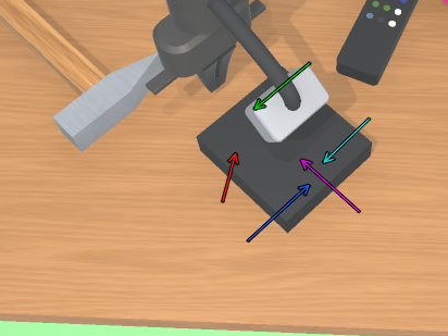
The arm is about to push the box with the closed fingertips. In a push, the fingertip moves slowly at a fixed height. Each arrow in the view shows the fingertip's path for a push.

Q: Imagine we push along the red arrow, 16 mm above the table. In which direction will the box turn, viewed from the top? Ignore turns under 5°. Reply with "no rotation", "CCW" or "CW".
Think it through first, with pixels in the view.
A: The push goes from (222, 201) to (235, 154).
In the view, it goes mostly up.
The center of mass is at (284, 146).
The push's line passes left of the center of mass.
Pushing up, left of the center of mass, turns it clockwise.
Answer: CW
